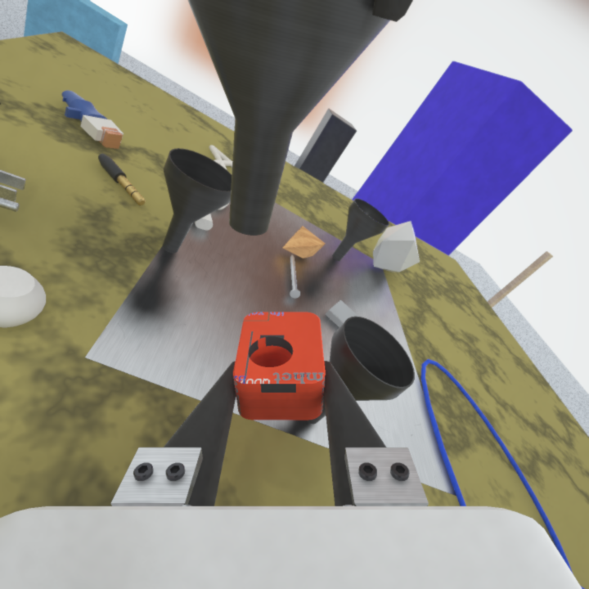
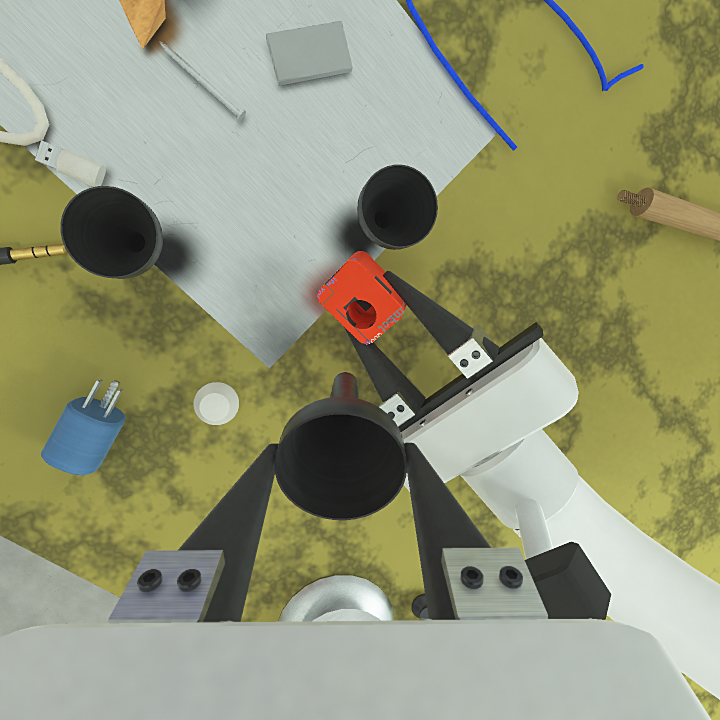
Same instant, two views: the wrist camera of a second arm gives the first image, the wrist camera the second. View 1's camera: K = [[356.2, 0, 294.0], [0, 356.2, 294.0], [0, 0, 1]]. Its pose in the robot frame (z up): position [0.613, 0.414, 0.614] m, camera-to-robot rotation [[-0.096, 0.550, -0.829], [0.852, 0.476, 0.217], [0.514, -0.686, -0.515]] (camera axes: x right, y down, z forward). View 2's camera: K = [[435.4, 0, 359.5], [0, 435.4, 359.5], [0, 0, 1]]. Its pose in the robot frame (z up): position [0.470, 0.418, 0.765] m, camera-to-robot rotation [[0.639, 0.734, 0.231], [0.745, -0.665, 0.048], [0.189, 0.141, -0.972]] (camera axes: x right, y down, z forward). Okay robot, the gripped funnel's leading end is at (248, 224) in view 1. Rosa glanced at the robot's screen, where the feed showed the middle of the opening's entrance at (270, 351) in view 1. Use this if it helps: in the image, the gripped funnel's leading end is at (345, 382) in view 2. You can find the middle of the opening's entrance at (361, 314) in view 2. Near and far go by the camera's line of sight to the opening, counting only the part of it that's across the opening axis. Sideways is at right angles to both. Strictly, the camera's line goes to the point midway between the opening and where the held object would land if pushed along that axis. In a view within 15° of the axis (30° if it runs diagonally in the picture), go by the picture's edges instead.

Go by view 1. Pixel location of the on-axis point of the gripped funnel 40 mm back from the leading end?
(274, 60)
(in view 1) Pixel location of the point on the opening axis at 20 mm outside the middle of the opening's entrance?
(268, 310)
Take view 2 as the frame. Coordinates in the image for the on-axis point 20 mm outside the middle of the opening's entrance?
(352, 329)
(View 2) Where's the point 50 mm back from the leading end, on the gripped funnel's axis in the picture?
(342, 445)
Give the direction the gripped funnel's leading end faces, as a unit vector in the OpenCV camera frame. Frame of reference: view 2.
[-0.01, -0.40, 0.91]
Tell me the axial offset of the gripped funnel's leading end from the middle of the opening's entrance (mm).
57.9 mm
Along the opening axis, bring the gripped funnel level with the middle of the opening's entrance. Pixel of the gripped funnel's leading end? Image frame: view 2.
(370, 331)
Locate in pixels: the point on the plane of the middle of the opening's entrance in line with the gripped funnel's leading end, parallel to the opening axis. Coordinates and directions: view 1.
(259, 371)
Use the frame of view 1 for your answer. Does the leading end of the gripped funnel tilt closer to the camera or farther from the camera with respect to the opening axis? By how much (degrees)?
Farther, 8 degrees
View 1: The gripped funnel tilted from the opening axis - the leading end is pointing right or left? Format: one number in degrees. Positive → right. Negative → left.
-12
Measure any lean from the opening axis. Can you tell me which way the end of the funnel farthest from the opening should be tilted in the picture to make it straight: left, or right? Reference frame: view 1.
Left
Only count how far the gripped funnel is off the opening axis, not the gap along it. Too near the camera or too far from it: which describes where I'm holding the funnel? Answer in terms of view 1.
Too near the camera.
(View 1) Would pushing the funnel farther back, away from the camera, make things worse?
No
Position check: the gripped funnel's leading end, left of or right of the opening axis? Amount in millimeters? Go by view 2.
Right, 9.4 mm
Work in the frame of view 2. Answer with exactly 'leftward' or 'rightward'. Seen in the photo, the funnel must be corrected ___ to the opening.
leftward
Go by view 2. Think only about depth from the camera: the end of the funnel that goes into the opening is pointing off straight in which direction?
Away from the camera
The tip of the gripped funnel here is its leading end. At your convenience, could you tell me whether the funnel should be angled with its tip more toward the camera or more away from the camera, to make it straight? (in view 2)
Toward
